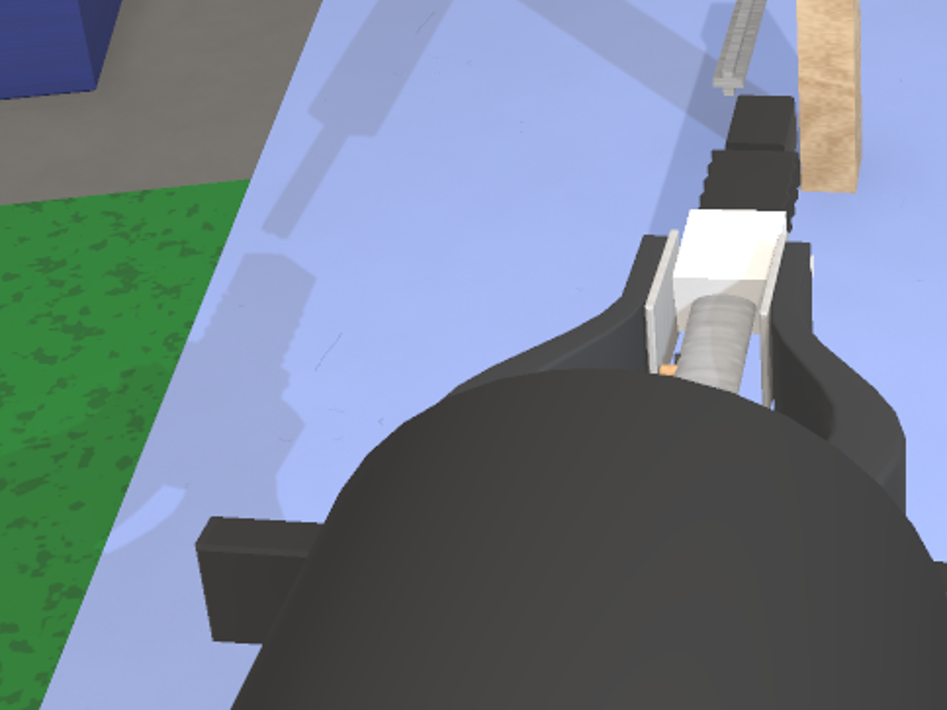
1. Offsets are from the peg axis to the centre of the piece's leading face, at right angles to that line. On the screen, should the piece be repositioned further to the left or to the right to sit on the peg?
It should be repositioned further to the left.
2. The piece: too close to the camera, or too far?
Too close
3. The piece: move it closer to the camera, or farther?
Farther
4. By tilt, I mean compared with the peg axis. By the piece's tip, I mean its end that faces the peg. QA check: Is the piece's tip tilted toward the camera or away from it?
The tip is tilted 4° toward the camera.
